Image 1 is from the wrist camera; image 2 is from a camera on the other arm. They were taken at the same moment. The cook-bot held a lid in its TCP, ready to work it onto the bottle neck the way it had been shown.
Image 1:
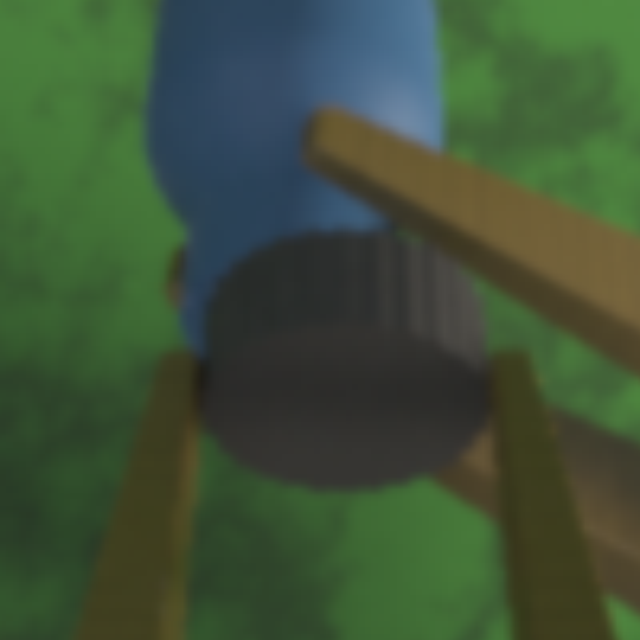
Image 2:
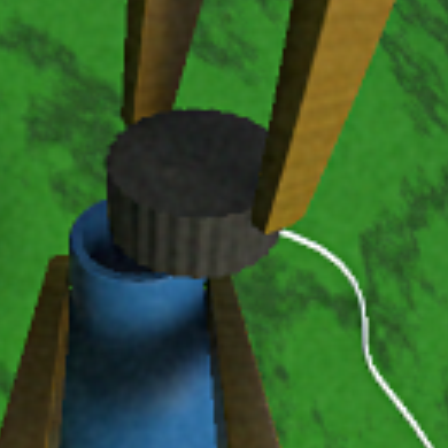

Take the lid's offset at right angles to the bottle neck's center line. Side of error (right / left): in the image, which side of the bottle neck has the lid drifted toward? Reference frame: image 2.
Right
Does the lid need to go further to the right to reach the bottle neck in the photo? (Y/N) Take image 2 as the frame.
N
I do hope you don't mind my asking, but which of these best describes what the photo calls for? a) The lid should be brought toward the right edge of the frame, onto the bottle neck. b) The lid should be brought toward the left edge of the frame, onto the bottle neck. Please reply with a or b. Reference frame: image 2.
b
